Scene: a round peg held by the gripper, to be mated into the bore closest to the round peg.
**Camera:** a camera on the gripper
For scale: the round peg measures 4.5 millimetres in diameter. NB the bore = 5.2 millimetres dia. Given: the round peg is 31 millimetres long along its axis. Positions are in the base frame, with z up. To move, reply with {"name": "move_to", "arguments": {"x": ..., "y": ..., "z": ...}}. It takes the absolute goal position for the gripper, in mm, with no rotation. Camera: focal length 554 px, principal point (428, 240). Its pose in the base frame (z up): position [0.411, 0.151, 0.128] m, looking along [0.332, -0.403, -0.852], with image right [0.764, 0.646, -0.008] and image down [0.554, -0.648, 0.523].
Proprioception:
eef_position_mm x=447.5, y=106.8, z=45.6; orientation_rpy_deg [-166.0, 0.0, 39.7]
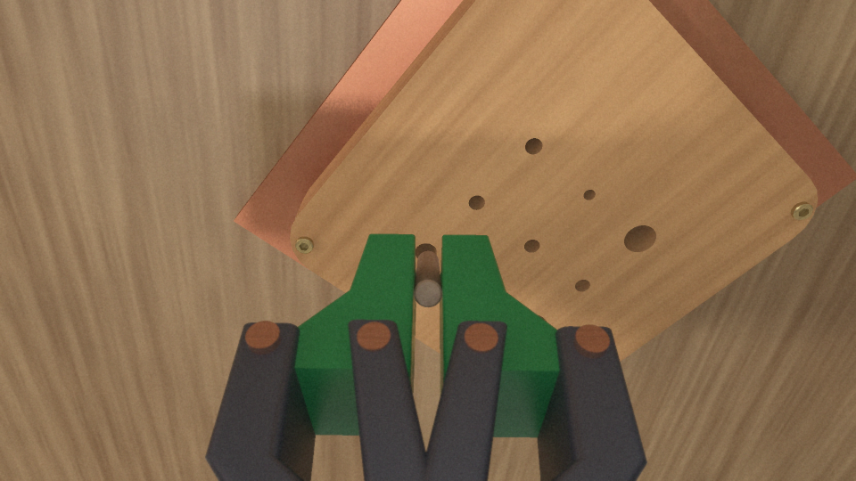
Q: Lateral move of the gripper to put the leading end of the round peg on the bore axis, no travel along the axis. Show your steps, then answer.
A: Now at x=447.5, y=106.8, z=45.6
Move by x=2.8, y=-4.2, z=0.0
x: 447.5 + 2.8 = 450.3
y: 106.8 - 4.2 = 102.6
z: 45.6 + 0.0 = 45.6
So: {"name": "move_to", "arguments": {"x": 450.3, "y": 102.6, "z": 45.6}}
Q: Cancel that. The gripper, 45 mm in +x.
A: {"name": "move_to", "arguments": {"x": 492.5, "y": 106.8, "z": 45.6}}
